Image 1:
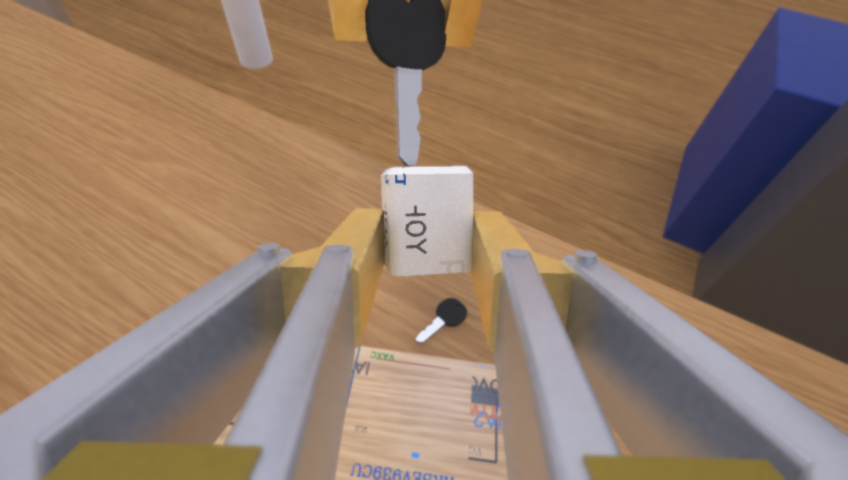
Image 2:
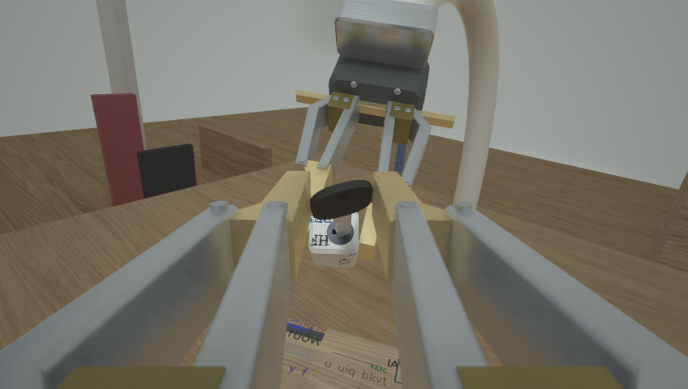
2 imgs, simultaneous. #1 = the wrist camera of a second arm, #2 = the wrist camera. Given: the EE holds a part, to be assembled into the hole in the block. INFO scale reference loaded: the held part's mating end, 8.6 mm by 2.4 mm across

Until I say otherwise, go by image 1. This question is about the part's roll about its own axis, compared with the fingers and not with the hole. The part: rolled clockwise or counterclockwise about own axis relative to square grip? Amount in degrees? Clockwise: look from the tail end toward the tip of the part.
Counterclockwise, 16 deg
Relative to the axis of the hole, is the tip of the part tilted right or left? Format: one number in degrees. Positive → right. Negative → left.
0
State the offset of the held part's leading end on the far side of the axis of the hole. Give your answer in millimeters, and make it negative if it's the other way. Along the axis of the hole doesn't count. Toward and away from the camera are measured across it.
1
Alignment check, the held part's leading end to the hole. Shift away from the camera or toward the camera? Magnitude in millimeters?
Toward, 1 mm
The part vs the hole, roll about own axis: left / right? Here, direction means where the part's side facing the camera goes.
Right
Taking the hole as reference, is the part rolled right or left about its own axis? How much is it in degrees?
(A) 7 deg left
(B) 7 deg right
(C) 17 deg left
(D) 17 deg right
D
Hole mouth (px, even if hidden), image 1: [413, 168]
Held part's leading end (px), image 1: [410, 165]
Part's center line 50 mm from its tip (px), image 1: [406, 3]
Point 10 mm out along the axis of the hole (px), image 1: [413, 136]
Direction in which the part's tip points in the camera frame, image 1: [0.02, 0.99, 0.14]
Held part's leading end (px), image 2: [341, 234]
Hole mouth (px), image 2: [340, 231]
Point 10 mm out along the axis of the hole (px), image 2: [340, 225]
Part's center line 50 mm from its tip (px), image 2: [342, 194]
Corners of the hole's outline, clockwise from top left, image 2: [332, 229], [348, 229], [348, 234], [331, 234]
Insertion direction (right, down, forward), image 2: [-0.01, 0.42, 0.91]
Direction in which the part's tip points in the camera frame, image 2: [-0.01, 0.42, 0.91]
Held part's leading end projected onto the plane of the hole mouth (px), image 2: [341, 234]
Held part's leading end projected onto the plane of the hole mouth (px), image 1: [410, 168]
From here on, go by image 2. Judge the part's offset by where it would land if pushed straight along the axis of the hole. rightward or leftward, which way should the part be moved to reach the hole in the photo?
leftward
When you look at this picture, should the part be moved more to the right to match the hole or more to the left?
left
